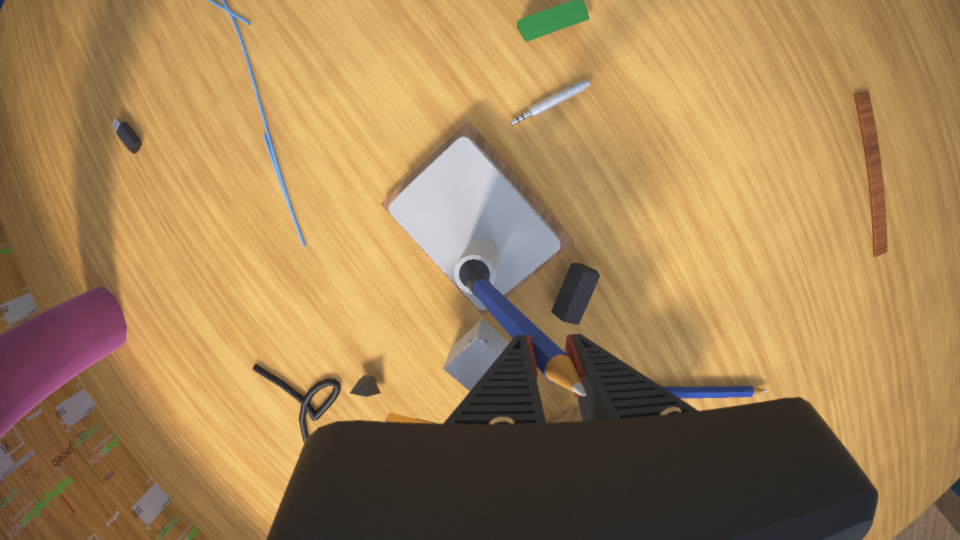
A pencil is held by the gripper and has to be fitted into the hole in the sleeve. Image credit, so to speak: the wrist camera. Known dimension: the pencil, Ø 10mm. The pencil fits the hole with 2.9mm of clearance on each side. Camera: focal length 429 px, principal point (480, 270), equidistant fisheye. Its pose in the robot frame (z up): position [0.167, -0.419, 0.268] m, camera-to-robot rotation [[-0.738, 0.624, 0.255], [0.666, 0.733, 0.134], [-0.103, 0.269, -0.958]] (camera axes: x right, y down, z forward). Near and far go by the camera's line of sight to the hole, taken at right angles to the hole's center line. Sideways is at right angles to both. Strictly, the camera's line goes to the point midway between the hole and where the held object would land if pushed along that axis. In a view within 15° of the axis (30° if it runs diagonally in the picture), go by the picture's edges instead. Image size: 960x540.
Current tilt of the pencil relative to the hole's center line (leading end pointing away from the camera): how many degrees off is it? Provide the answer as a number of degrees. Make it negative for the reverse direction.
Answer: 10
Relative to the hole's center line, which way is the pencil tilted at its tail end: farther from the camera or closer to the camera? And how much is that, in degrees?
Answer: Closer, 10°
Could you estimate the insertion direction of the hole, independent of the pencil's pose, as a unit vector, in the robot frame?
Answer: [0.00, 0.00, -1.00]
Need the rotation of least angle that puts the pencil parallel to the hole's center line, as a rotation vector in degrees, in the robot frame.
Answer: [12, 17, 0]
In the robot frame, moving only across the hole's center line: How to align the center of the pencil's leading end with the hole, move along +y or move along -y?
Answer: -y
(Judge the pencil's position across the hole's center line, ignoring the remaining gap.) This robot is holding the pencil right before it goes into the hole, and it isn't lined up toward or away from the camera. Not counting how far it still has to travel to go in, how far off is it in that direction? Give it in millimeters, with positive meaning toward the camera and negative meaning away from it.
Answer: -3.1 mm
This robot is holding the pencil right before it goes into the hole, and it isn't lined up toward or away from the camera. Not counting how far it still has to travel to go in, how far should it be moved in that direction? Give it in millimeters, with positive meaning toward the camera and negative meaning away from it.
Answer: +3.1 mm
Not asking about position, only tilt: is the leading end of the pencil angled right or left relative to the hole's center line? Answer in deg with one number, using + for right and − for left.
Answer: -18
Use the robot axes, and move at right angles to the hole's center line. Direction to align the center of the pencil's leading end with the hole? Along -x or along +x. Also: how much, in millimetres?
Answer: -x, 1.6 mm
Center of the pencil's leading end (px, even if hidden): (476, 282)
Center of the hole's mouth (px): (474, 274)
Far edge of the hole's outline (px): (468, 288)
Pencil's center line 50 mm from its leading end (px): (506, 314)
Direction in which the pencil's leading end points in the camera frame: [-0.25, -0.22, 0.94]
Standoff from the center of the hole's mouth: 1.5 mm
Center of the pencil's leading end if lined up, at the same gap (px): (473, 275)
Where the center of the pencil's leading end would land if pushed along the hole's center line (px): (476, 281)
